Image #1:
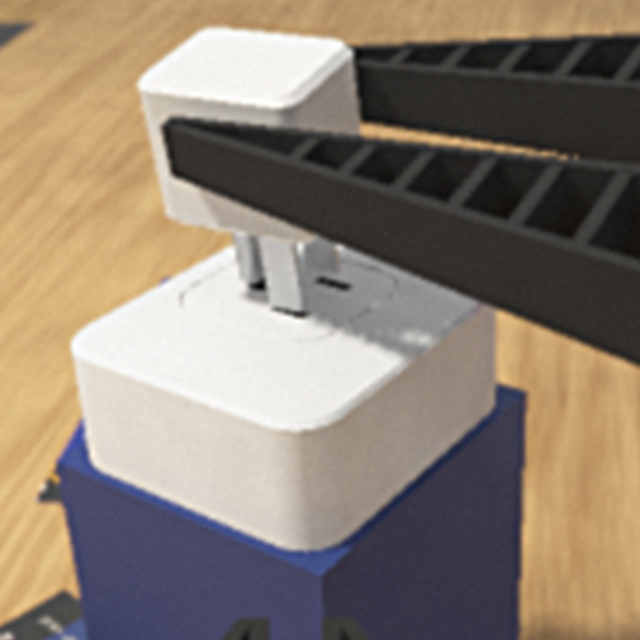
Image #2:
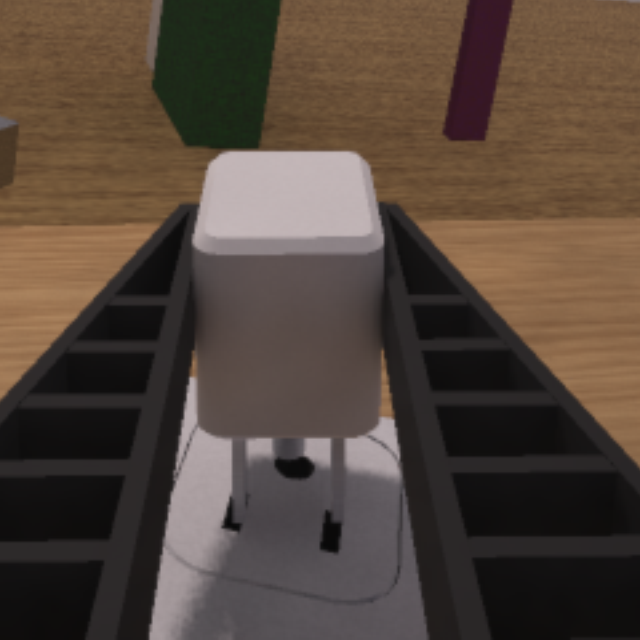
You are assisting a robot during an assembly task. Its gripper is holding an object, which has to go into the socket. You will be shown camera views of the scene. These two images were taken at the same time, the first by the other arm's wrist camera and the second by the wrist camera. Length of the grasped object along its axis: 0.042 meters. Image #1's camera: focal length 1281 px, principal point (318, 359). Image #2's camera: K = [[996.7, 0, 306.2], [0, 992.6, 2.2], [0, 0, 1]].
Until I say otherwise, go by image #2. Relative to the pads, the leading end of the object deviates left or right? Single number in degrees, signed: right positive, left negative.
0
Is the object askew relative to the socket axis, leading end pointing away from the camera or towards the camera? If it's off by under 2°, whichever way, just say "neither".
neither
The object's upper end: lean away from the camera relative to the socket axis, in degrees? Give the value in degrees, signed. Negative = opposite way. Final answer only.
-1
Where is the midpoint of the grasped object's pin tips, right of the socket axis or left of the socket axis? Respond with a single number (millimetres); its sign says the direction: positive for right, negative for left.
-0.4
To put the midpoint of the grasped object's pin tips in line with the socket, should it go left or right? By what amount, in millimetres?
Right, 0.4 mm
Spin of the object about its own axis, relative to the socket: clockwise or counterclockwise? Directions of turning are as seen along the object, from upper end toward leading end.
Counterclockwise
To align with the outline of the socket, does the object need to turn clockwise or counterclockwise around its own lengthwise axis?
Clockwise
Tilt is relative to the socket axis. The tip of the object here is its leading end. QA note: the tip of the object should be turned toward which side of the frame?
Left
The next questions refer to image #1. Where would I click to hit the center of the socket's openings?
(288, 290)
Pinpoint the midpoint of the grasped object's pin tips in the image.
(281, 284)
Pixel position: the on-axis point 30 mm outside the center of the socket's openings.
(277, 127)
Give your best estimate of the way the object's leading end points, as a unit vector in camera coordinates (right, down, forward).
[0.12, 0.80, 0.59]
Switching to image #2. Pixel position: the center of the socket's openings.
(288, 494)
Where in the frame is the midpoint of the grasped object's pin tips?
(288, 479)
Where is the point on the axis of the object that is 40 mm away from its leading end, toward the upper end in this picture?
(288, 207)
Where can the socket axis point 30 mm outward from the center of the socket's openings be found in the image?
(323, 294)
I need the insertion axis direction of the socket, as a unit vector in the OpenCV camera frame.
[-0.15, 0.96, 0.22]
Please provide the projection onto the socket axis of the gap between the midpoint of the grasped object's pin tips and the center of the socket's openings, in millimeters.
1.2 mm
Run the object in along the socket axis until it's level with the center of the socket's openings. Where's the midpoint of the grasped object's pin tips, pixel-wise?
(287, 487)
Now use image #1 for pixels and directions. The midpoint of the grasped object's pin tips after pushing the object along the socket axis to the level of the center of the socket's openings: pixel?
(281, 290)
